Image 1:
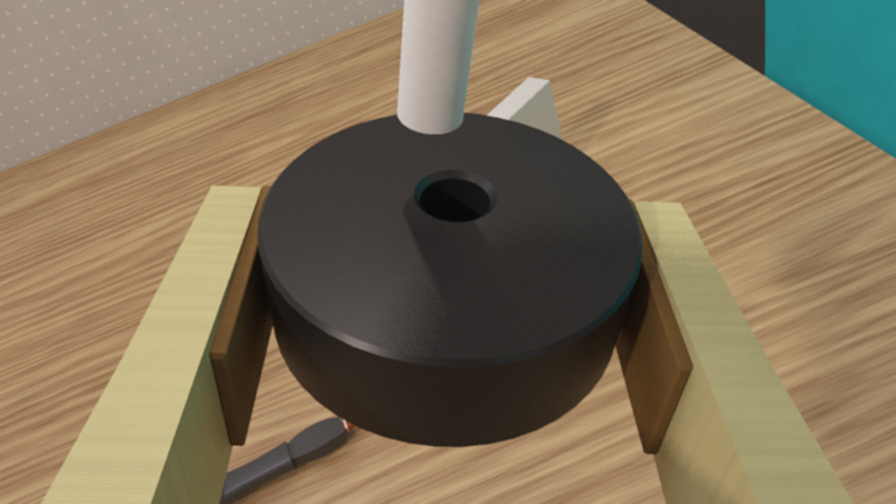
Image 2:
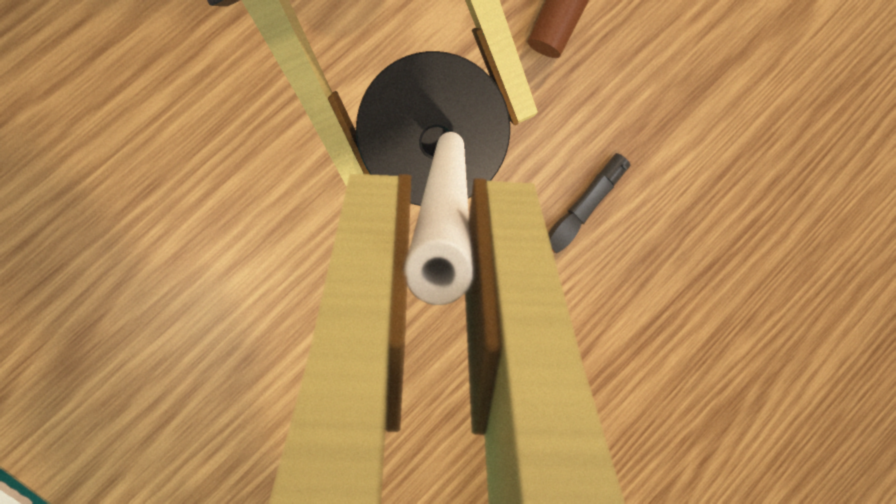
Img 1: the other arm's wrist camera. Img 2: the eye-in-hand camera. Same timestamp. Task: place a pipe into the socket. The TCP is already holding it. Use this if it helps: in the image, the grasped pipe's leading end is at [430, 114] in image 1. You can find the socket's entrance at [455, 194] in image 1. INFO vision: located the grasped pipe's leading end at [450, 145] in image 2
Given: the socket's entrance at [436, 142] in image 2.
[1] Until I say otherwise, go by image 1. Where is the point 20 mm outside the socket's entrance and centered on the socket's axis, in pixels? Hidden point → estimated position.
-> [464, 56]

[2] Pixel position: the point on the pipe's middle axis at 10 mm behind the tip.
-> [438, 40]

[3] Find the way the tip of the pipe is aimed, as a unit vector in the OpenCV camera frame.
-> [-0.10, 0.71, 0.70]

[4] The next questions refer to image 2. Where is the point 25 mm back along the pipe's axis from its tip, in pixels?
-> [449, 156]

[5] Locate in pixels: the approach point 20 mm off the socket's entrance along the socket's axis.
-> [438, 149]

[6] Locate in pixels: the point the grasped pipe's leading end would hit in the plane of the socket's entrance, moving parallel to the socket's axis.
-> [448, 141]

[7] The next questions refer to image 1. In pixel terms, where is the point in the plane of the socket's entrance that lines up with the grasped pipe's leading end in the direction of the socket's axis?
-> [427, 187]

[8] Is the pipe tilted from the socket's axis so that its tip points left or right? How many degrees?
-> Left, 3 degrees

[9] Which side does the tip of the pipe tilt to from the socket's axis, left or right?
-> Left

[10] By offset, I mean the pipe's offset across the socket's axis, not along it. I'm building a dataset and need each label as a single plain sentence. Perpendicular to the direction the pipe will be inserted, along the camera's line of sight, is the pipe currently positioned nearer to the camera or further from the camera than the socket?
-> It is positioned further from the camera.

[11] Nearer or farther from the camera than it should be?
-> farther

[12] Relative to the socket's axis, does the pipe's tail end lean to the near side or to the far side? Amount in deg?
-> Near side, 1 degree

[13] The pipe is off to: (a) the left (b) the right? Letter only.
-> a

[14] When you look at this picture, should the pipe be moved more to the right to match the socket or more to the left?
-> right

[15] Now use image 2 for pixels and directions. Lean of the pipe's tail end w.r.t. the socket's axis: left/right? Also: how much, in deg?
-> Left, 4 degrees
